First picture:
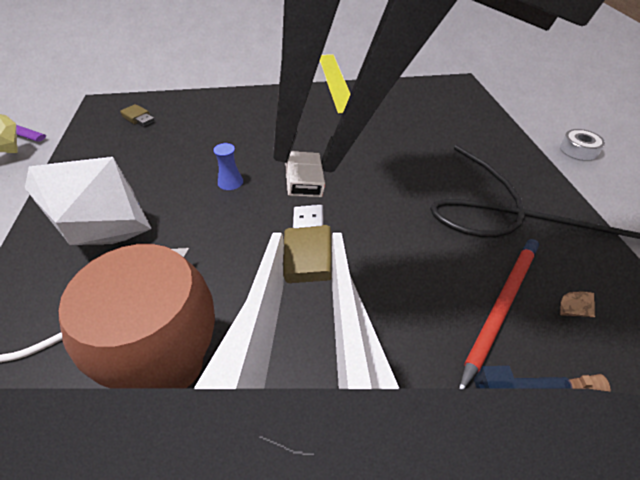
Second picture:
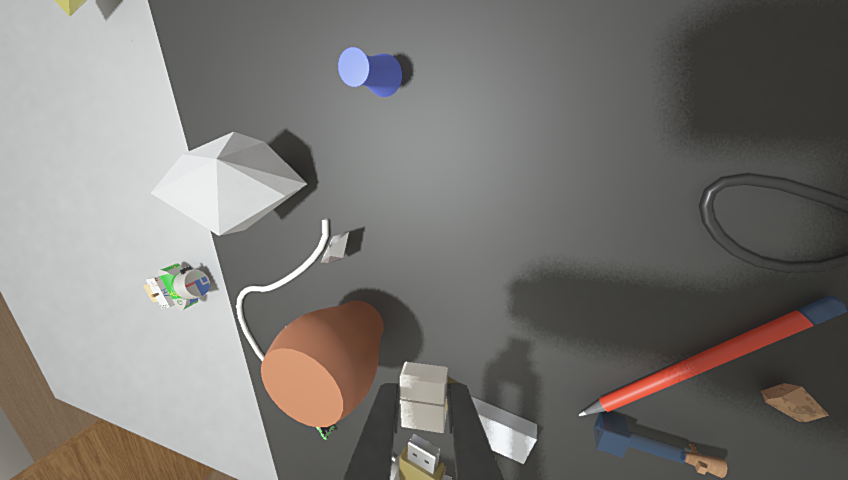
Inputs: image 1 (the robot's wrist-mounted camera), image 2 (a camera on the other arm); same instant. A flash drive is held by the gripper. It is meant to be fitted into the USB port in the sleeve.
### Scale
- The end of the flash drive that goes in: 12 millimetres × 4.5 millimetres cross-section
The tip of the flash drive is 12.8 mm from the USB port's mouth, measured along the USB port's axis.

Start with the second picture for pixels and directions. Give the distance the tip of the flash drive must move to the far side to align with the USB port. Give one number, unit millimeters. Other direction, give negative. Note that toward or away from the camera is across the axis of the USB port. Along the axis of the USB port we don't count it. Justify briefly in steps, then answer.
The second picture: tip at (424, 445), USB port at (424, 421)
The first picture: tip at (308, 209), USB port at (306, 189)
Let g be the gap along the axis, d the offset away from the second picture's camera, and s the offset to the right in the second picture
s ≈ 0.0 mm
In the second picture it looks 8.3 mm out along the axis: 0.65 g - 0.76 d = 8.3
In the first picture it looks 8.2 mm out along the axis: 0.64 g + 0.7 d + 0.31 s = 8.2
Solving: g = 12.8 mm, d = 0.0 mm
Answer: 0.0
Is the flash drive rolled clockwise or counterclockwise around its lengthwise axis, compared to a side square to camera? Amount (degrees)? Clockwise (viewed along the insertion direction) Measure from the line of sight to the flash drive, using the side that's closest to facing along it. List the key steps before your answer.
Across its tip, its midline runs from (410, 437) to (438, 453)
Square to the camera, that would run from (408, 443) to (439, 447)
So it's rolled about 22° counterclockwise
Answer: 22 degrees counterclockwise
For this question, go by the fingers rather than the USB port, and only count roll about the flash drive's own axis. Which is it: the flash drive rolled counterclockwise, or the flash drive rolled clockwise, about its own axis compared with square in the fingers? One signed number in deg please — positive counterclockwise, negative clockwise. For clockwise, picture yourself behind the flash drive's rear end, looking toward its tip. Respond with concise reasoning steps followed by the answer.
Across its tip, its midline runs from (410, 437) to (438, 453)
Square in the fingers, that would run from (409, 439) to (438, 451)
So it's rolled about 8° counterclockwise
Answer: 8
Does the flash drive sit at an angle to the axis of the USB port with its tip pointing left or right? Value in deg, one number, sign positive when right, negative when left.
3
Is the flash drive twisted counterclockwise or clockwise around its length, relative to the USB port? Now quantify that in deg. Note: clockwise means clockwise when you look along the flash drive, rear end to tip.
17 degrees counterclockwise
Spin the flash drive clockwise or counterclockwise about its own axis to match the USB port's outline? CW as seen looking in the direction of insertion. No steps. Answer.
Clockwise
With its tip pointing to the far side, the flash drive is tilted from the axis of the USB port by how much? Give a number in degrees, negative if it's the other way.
-9
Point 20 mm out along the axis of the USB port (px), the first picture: (310, 220)
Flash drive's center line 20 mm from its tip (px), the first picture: (308, 248)
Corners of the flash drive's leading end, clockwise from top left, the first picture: (293, 206), (322, 204), (323, 211), (296, 213)
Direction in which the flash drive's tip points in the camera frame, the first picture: [0.00, -0.82, 0.58]
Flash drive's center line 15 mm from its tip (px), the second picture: (422, 465)
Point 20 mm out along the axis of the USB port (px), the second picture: (424, 458)
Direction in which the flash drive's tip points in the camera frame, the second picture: [0.05, -0.85, -0.52]
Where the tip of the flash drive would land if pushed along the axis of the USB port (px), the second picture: (424, 421)
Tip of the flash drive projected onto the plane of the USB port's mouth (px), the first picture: (306, 189)
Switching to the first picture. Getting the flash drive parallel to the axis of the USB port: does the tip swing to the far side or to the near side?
Far side
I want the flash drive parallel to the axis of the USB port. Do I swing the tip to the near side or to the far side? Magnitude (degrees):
7 degrees to the far side
